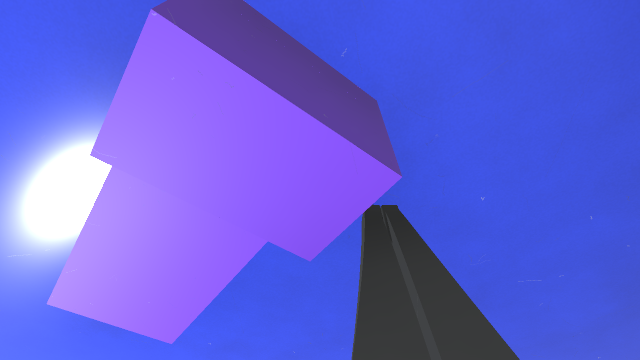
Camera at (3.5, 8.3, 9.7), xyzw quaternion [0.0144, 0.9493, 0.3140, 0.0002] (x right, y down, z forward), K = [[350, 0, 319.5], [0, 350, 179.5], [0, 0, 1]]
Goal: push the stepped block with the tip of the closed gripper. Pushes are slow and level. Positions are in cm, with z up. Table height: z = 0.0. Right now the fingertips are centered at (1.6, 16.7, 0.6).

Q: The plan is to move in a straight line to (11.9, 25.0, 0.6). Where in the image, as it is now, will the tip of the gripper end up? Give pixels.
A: (159, 344)

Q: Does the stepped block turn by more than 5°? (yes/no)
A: no
